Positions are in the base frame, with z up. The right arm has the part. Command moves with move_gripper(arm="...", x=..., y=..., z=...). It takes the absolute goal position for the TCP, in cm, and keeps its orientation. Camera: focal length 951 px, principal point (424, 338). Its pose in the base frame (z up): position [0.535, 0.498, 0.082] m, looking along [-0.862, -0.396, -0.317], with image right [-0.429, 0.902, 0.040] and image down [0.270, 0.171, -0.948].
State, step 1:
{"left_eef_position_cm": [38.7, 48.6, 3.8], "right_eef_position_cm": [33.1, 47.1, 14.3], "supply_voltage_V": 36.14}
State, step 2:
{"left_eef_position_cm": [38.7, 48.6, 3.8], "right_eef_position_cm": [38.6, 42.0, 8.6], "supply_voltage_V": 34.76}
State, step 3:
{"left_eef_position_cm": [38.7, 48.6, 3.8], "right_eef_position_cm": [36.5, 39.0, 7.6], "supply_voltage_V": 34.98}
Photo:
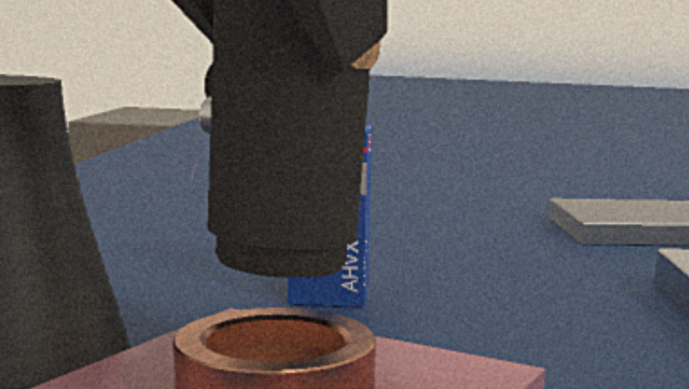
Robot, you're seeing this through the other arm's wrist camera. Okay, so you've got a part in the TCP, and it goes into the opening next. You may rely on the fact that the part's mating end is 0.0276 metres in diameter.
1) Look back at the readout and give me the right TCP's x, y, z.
[36.5, 39.0, 7.6]
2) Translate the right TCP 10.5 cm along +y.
move_gripper(arm="right", x=36.5, y=49.5, z=7.6)
